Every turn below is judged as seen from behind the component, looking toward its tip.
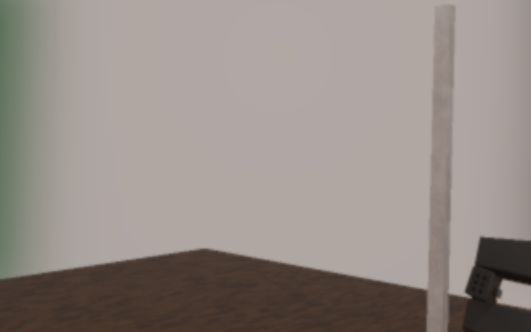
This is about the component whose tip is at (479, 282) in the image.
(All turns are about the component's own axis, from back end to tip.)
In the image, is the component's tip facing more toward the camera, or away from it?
toward
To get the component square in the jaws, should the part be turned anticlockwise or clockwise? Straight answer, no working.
clockwise
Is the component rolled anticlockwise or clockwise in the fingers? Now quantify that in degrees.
8° anticlockwise
